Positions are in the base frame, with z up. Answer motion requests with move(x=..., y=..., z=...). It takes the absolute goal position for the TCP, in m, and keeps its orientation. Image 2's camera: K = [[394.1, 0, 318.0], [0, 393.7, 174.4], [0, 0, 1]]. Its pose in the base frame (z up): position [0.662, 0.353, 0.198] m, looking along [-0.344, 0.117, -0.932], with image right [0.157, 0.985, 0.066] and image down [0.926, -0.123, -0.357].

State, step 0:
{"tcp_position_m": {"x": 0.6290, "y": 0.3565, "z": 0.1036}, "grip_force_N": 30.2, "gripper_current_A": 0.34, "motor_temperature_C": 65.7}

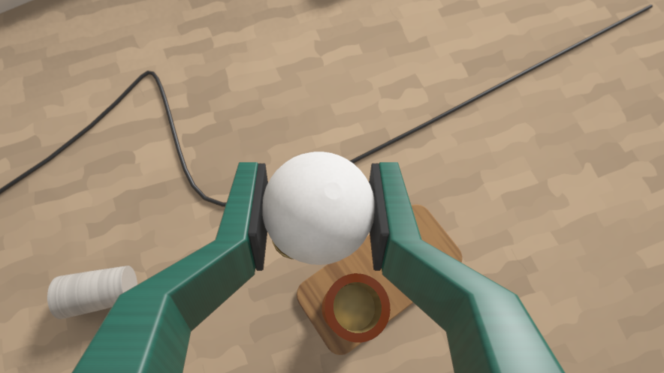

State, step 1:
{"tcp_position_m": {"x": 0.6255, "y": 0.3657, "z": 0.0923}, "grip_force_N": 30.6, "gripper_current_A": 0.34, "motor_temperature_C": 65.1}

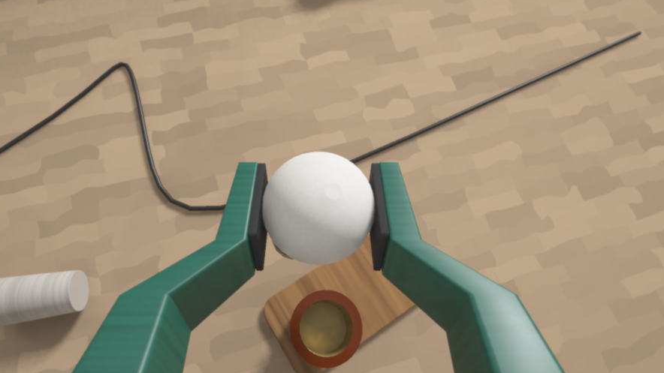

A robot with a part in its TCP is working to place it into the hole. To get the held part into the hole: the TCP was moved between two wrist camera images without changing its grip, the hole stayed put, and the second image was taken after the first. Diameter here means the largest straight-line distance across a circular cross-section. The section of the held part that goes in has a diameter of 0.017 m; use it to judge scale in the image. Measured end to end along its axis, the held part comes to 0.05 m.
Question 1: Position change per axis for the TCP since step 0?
{"x": -0.0035, "y": 0.0092, "z": -0.0113}
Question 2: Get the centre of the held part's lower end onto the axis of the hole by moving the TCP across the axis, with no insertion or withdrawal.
move(x=0.6566, y=0.3719, z=0.0923)
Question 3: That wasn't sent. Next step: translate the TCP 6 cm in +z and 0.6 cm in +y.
move(x=0.6255, y=0.3717, z=0.1523)
